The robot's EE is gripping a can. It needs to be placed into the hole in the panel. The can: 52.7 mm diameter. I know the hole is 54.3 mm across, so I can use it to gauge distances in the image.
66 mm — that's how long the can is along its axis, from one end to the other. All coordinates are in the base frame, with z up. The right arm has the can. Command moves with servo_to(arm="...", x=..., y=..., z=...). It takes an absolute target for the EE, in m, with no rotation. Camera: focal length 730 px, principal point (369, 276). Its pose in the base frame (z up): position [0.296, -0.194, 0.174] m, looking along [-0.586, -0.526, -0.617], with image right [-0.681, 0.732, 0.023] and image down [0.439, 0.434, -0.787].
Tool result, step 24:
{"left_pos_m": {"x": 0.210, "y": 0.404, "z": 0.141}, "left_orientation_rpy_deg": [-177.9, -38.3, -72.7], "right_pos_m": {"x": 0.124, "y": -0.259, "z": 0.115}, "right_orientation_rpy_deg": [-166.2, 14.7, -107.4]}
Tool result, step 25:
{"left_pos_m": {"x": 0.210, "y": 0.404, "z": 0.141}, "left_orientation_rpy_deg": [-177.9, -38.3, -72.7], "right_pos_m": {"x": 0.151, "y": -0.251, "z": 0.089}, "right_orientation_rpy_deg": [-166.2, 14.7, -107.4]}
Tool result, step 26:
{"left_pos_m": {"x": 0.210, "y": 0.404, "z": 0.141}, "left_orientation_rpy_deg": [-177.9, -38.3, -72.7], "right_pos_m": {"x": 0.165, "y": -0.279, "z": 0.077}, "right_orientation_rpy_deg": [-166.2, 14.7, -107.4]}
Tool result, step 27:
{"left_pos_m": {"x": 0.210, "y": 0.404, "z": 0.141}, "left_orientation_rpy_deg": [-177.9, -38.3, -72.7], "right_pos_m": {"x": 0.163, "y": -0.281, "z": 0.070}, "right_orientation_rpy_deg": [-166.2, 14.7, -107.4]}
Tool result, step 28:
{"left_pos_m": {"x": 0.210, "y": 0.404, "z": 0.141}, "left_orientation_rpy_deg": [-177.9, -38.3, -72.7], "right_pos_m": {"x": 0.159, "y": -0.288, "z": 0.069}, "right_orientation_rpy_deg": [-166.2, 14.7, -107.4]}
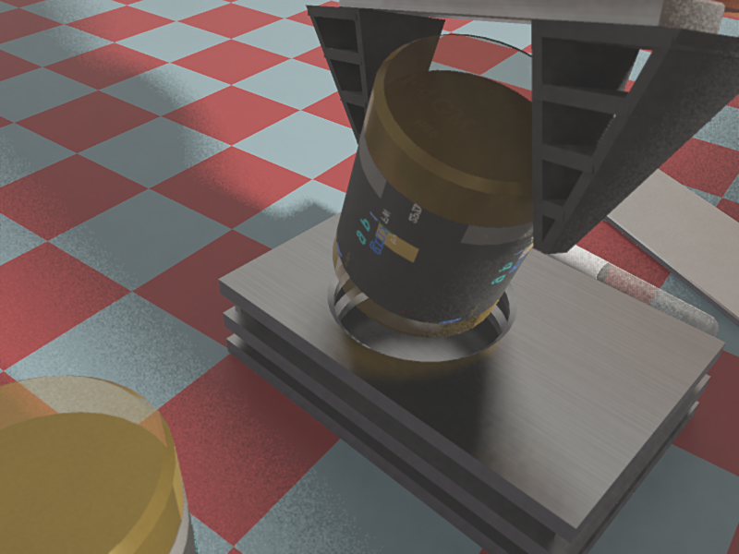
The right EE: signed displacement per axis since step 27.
{"x": -0.004, "y": -0.007, "z": -0.001}
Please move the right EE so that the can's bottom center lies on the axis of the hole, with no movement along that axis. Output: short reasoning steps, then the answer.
Now at {"x": 0.159, "y": -0.288, "z": 0.069}
Move by {"x": 0.002, "y": 0.004, "z": 0.000}
x: 0.159 + 0.002 = 0.161
y: -0.288 + 0.004 = -0.284
z: 0.069 + 0.000 = 0.069
Final answer: servo_to(arm="right", x=0.161, y=-0.284, z=0.069)
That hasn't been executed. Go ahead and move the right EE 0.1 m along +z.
servo_to(arm="right", x=0.159, y=-0.288, z=0.169)
